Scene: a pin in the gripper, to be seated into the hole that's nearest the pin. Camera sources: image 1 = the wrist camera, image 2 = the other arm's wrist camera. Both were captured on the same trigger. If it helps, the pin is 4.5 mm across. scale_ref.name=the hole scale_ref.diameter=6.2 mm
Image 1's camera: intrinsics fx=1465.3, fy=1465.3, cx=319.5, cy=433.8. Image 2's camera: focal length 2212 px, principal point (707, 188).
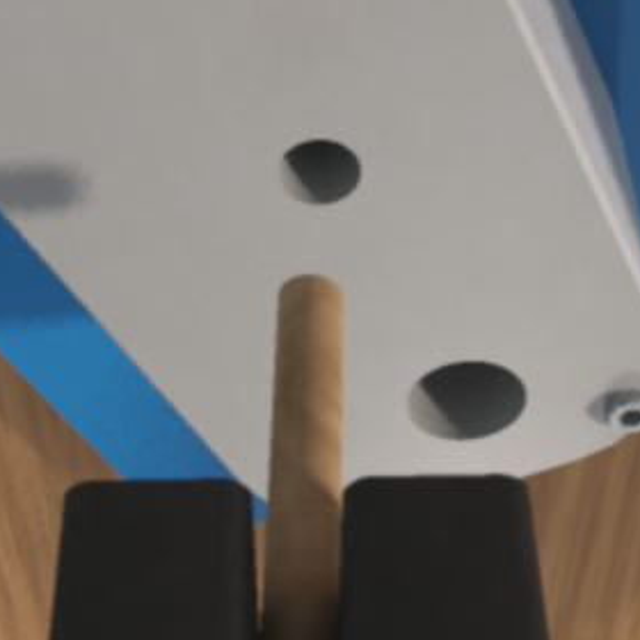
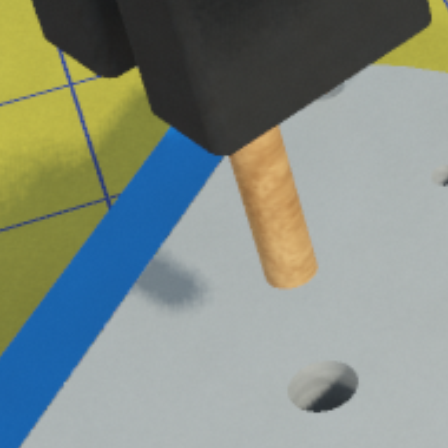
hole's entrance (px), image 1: (319, 172)
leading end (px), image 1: (310, 297)
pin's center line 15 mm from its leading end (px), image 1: (305, 473)
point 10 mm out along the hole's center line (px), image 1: (322, 267)
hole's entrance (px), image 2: (323, 386)
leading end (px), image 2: (291, 270)
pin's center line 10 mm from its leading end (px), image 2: (265, 179)
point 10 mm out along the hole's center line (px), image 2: (302, 304)
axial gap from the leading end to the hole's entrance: 13 mm
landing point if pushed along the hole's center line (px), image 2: (318, 379)
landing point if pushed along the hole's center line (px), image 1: (307, 170)
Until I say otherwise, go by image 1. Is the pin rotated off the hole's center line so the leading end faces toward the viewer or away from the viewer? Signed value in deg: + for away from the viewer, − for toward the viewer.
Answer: -0.3
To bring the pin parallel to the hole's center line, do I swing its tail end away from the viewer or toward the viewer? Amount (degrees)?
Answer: toward, 0.3 degrees
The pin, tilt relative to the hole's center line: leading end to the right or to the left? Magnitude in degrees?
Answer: right, 2.4 degrees
